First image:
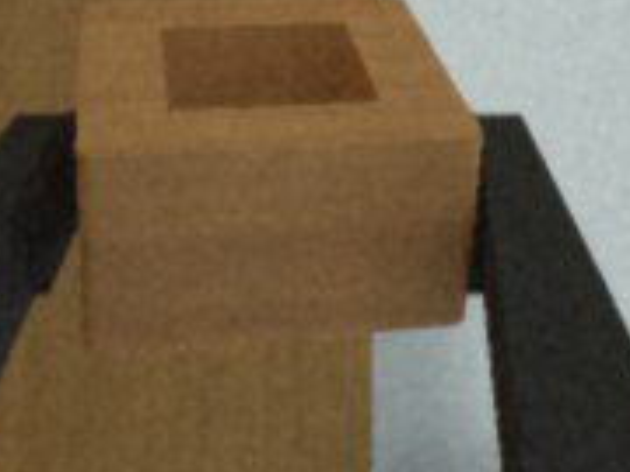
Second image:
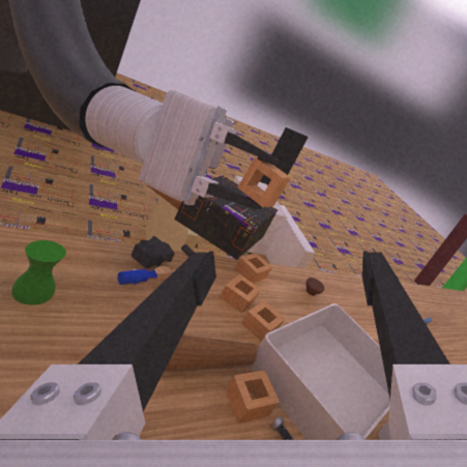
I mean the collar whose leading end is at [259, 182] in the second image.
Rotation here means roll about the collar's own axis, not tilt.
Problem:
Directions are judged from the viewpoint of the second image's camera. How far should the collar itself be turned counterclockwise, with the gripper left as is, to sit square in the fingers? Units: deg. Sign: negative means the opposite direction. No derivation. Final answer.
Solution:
12
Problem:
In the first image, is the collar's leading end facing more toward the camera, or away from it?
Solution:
away
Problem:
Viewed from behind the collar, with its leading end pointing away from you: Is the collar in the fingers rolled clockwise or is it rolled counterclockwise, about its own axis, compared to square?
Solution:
counterclockwise
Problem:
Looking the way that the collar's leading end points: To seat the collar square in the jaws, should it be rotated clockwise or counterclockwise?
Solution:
clockwise
